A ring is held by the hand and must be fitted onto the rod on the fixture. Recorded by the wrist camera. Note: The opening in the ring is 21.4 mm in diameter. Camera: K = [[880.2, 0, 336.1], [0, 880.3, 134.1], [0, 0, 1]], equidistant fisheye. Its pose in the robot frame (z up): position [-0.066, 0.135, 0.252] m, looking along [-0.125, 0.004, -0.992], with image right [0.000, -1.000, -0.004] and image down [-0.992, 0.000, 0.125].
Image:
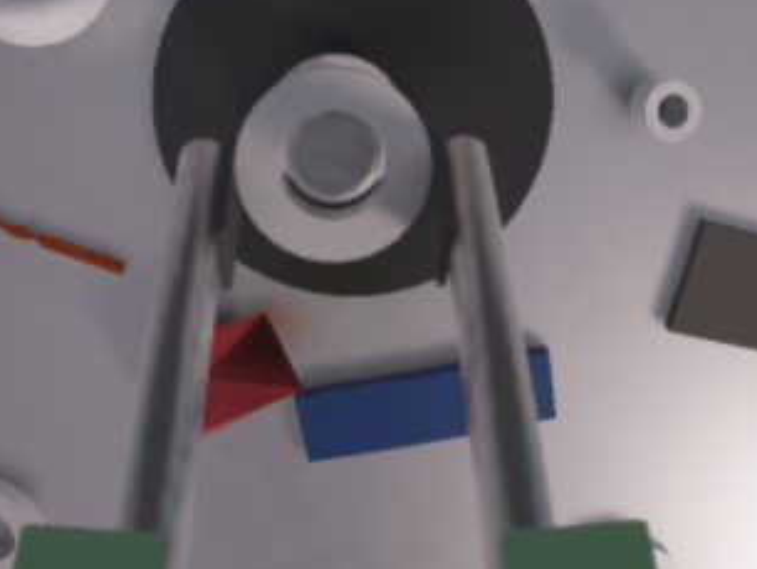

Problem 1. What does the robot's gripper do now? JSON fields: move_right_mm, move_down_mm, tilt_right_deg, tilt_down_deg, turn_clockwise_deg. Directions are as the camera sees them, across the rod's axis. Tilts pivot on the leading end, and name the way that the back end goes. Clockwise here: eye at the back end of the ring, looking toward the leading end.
{"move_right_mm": 0.0, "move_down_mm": 0.0, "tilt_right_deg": 0, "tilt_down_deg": 0, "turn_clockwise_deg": 0}
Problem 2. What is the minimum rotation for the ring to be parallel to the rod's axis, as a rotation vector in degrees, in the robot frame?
[0, 0, 0]
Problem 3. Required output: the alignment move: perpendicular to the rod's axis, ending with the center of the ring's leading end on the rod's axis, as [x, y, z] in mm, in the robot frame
[0.0, 0.0, 0.0]
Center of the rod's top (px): [333, 155]
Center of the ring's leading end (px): [333, 159]
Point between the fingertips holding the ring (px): [333, 162]
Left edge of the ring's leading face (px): [240, 159]
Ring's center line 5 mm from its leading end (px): [333, 163]
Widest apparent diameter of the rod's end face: 82 px
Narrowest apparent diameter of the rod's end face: 81 px
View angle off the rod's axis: 9 degrees
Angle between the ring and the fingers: 31 degrees
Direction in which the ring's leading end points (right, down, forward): [0.00, -0.13, 0.99]
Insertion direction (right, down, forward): [0.00, -0.13, 0.99]
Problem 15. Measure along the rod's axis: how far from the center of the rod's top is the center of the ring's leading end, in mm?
Unclear from nearly end-on: about 0 to 16 mm. A side view would settle it.
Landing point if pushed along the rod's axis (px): [333, 155]
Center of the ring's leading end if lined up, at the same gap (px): [333, 159]
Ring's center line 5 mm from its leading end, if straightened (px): [333, 163]
